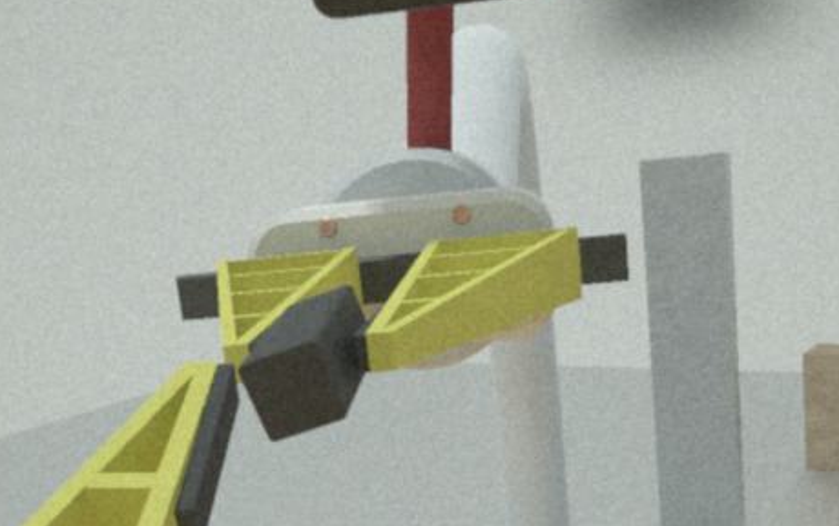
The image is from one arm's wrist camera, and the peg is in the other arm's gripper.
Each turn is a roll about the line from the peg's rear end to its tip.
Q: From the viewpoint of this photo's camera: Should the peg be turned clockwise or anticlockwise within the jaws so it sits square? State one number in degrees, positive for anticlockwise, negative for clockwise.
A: -14
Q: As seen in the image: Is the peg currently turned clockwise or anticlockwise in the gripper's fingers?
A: Anticlockwise
